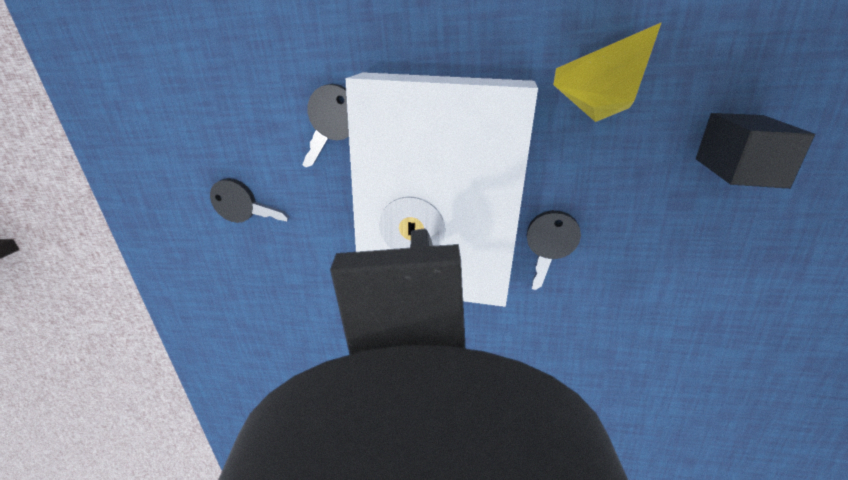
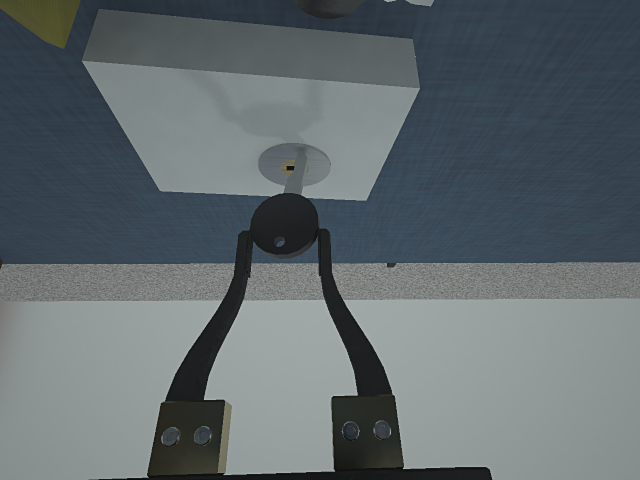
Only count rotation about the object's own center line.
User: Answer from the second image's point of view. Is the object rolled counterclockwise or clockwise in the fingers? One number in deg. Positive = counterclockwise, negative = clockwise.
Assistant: 9
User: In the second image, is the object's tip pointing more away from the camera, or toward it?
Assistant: away
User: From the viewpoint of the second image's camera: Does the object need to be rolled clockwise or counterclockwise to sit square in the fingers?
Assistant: clockwise
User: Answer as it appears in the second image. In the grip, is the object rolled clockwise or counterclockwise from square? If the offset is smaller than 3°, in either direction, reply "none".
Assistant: counterclockwise
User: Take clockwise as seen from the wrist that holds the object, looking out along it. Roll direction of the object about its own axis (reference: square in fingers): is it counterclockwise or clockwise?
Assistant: counterclockwise
